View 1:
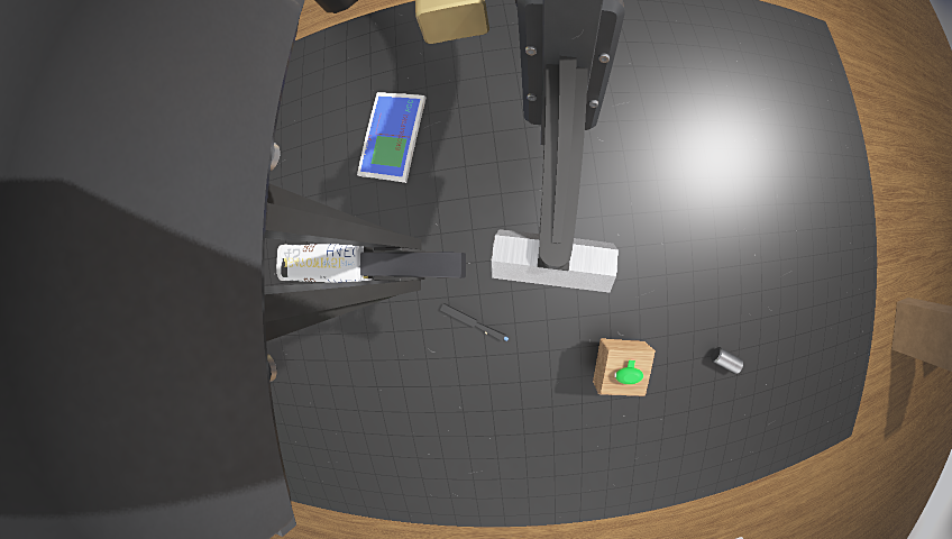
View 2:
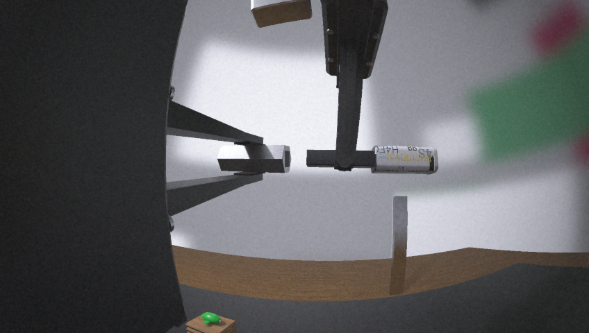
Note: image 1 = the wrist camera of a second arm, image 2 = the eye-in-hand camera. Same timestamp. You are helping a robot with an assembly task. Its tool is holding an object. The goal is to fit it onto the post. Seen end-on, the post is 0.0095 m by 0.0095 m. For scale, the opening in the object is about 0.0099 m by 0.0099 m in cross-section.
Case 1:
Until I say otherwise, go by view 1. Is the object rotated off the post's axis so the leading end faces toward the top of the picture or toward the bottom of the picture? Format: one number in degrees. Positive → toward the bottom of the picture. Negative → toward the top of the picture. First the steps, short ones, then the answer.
Leading end at (494, 253)
30 mm back along its center line: (573, 262)
If it were straight, that would be at (574, 254)
The difference has a component of 8.1 px toward the bottom of the picture
At about 2.67 px/mm, that's 8.1 / 2.67 = 3.0 mm
Its rear end leans asin(3.0 / 30) = 6° that way, so its leading end points toward the top of the picture
Final answer: -6
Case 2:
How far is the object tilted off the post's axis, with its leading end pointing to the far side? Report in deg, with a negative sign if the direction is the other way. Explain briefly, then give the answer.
If it were straight, the object would be seen about 84° from end-on
It's seen about 83° from end-on
Its rear end leans 84 - 83 = 1° to the near side, so its leading end points to the far side
Final answer: 1
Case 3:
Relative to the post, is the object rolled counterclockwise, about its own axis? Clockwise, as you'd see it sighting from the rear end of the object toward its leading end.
No
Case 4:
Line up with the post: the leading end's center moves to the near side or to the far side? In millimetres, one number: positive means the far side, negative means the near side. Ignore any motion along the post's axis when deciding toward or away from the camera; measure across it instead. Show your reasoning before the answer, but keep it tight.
View 1: leading end at (494, 253), post at (463, 265)
View 2: leading end at (287, 159), post at (307, 158)
Let g be the gap along the axis, d the offset away from view 1's camera, and s the offset downward in view 1
s ≈ -4.8 mm
In view 1 it looks 11.8 mm out along the axis: 0.98 g + 0.18 d = 11.8
In view 2 it looks 0.4 mm across the axis (down is positive): 0.98 d + 0.22 s = 0.4
Solving: g = 11.8 mm, d = 1.5 mm
Final answer: -1.5
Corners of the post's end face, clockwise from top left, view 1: (461, 252), (466, 253), (465, 277), (461, 278)
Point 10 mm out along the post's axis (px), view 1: (489, 265)
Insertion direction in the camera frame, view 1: [-0.99, -0.02, 0.15]
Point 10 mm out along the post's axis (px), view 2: (291, 158)
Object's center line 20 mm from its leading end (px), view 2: (257, 158)
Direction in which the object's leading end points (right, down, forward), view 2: [0.97, 0.02, -0.26]
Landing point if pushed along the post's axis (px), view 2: (306, 159)
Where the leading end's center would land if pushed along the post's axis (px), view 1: (464, 252)
